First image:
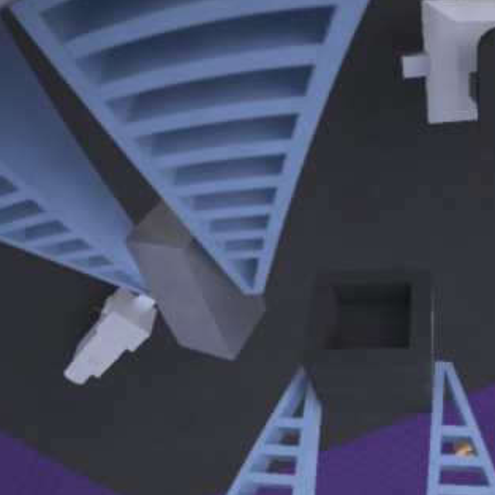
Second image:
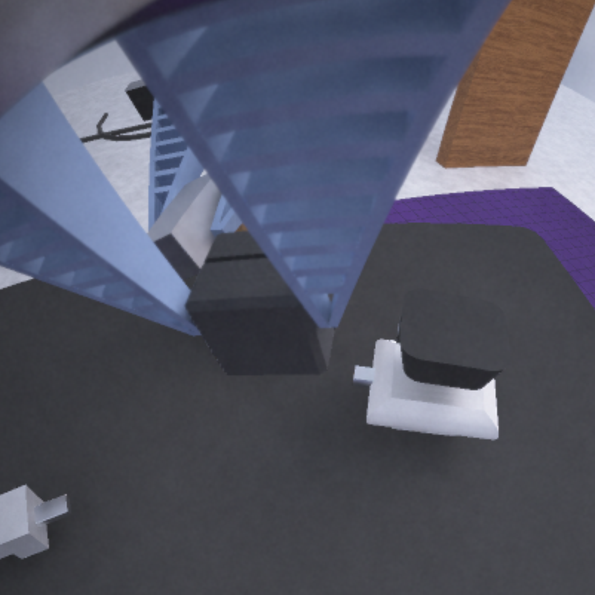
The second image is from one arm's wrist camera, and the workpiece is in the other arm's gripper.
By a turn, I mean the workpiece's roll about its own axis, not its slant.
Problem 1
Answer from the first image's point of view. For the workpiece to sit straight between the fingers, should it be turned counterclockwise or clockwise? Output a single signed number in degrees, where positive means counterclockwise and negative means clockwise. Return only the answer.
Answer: 18
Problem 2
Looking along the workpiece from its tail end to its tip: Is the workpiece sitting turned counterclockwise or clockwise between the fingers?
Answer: Clockwise
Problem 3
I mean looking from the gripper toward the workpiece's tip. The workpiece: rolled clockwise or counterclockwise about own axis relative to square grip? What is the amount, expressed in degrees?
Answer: Clockwise, 18 degrees
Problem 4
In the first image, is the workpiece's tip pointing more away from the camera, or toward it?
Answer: Away
